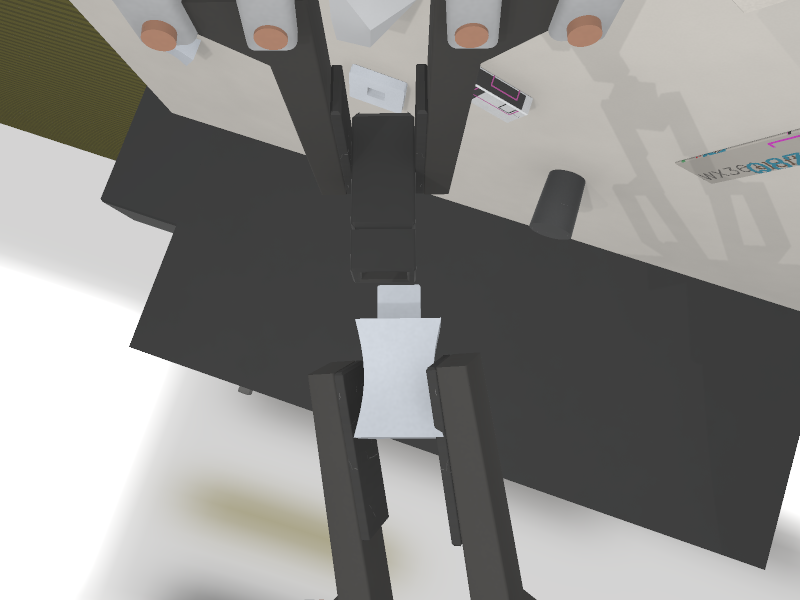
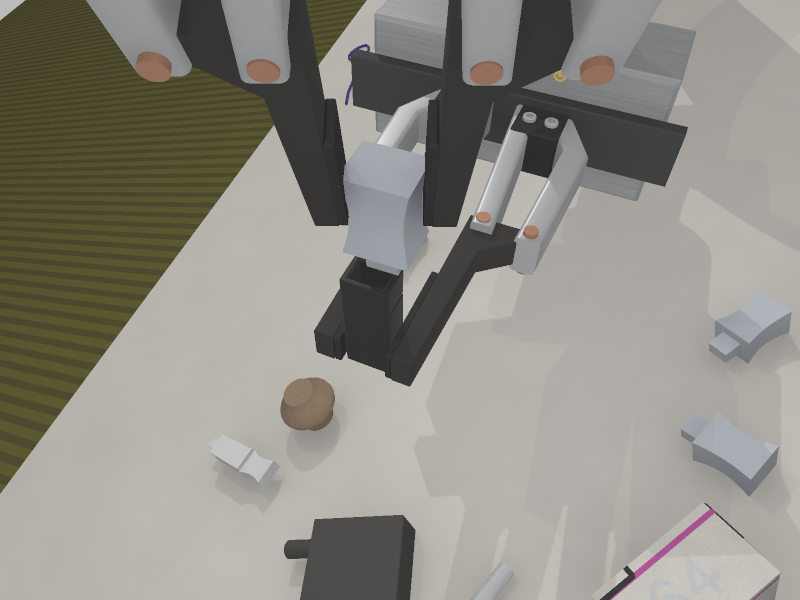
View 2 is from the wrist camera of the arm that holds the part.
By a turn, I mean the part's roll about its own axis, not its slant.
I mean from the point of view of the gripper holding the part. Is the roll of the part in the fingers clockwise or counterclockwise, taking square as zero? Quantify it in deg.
21° clockwise
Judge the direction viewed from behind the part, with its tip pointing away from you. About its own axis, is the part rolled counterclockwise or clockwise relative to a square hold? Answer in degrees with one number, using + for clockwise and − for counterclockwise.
21
